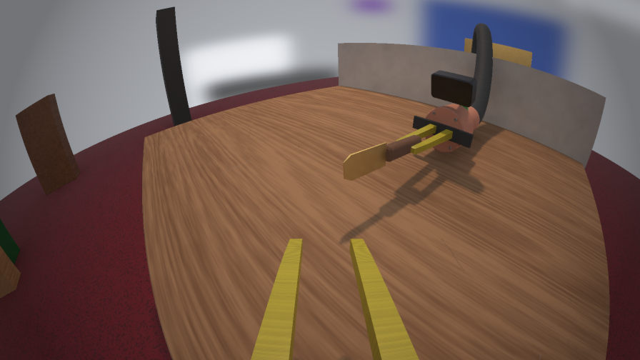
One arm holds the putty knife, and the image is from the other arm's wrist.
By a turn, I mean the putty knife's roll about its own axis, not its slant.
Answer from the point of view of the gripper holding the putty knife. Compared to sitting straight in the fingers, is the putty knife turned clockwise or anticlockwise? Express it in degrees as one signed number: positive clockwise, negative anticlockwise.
6
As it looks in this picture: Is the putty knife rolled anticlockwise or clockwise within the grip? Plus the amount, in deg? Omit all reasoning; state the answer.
anticlockwise, 6 degrees
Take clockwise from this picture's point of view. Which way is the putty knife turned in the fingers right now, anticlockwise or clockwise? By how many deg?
anticlockwise, 6 degrees
